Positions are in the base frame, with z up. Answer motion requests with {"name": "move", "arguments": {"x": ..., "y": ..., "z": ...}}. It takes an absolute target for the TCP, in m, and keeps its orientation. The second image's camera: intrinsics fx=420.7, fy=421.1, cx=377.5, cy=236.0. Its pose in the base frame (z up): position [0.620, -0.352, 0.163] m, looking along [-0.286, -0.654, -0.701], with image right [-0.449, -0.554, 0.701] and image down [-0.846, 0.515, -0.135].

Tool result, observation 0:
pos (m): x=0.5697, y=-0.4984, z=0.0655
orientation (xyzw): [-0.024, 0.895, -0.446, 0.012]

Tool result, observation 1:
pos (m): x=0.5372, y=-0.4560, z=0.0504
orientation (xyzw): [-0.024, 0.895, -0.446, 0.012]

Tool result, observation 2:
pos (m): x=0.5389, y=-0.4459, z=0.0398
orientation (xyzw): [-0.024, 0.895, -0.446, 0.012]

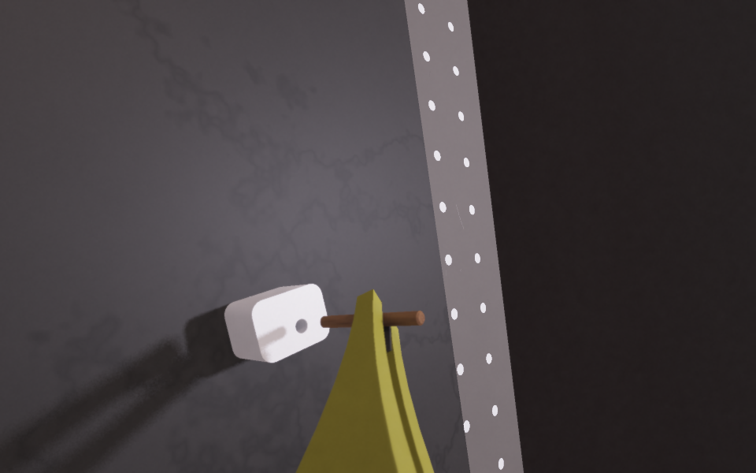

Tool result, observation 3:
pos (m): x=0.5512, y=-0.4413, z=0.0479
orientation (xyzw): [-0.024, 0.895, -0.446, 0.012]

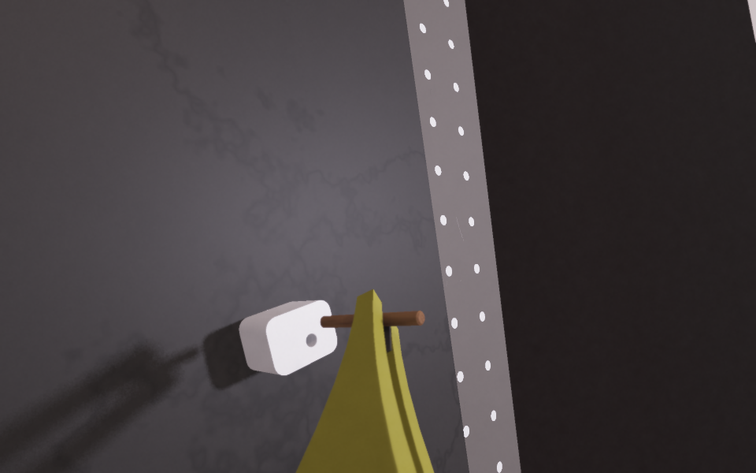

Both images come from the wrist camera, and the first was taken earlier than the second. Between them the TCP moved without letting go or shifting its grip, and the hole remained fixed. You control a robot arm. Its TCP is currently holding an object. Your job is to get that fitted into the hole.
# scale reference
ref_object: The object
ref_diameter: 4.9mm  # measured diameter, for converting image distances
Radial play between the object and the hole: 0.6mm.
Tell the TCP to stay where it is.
{"name": "move", "arguments": {"x": 0.5512, "y": -0.4413, "z": 0.0479}}
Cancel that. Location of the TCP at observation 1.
x=0.5372, y=-0.4560, z=0.0504
